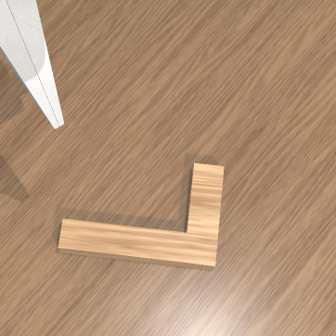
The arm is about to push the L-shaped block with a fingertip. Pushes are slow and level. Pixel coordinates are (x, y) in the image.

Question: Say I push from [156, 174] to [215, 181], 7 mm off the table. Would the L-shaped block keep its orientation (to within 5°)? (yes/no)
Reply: no
